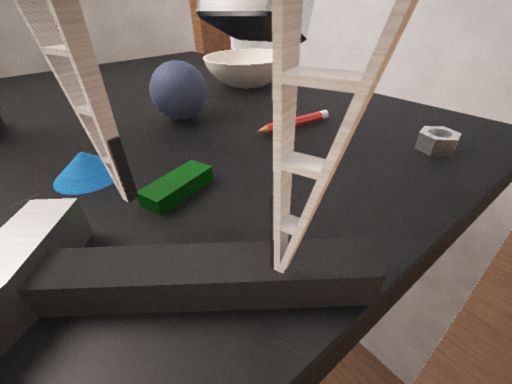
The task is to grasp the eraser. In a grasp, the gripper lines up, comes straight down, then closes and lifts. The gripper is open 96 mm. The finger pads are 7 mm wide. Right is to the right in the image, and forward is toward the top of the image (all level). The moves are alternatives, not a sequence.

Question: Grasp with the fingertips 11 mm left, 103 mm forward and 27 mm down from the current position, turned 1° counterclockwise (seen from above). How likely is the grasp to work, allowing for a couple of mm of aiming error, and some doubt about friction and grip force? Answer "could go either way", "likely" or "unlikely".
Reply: unlikely

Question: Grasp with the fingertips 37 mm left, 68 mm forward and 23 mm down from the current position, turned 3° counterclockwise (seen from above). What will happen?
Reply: It's held firmly, and lifts cleanly.

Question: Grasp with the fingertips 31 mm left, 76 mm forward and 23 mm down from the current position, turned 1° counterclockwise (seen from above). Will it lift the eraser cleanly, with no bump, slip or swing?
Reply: Yes.

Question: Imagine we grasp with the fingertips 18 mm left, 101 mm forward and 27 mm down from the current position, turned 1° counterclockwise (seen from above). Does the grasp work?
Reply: Yes

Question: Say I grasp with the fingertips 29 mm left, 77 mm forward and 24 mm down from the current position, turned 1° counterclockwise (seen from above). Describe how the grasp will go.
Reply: It's held firmly, and lifts cleanly.

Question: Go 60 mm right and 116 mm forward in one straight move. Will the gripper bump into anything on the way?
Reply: No
